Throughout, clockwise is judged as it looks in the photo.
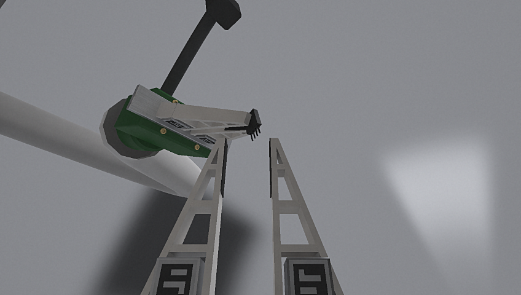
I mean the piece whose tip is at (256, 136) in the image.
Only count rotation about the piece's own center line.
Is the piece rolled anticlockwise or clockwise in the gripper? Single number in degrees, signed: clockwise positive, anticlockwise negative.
-12
